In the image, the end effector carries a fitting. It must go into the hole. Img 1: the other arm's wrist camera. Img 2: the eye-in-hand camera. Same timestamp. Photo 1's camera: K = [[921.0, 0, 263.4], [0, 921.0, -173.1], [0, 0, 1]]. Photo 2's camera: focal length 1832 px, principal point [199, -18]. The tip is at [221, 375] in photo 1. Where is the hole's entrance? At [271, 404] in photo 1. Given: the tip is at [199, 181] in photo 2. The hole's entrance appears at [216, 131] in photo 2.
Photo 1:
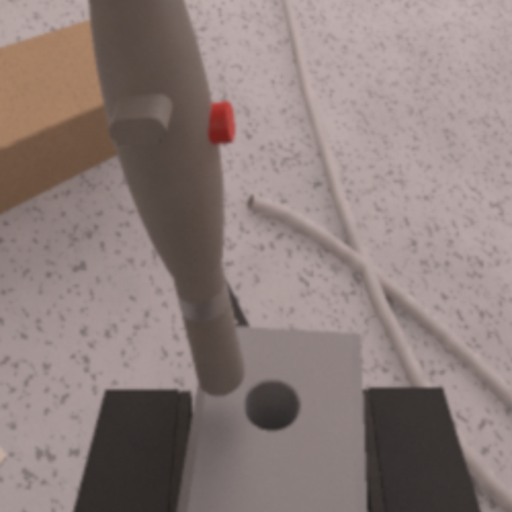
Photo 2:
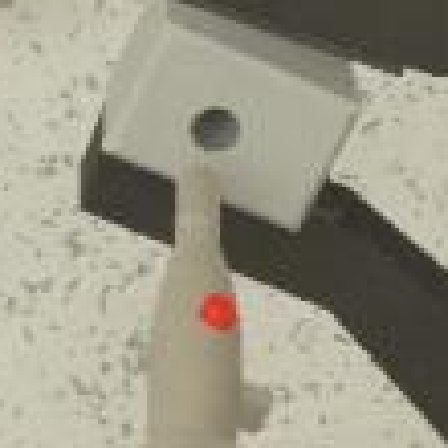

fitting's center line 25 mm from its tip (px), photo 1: [155, 87]
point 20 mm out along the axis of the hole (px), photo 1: [272, 177]
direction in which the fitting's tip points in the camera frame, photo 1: [0.16, 0.94, 0.31]
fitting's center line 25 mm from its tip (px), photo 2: [194, 380]
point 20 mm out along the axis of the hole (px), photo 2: [224, 238]
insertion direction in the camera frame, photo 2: [-0.02, -0.31, 0.95]
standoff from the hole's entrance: 2.6 mm
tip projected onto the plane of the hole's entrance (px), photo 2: [198, 168]
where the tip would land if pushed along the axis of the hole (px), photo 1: [222, 403]
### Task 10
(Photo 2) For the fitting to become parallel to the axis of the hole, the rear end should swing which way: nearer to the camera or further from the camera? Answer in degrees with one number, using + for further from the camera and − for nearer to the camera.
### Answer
-9.0
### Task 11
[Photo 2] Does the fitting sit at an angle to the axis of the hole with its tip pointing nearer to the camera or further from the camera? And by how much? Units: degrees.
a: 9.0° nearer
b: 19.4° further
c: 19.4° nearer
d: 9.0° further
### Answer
a
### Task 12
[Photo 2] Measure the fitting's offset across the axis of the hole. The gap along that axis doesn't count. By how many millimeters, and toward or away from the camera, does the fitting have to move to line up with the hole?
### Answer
3.3 mm toward the camera.
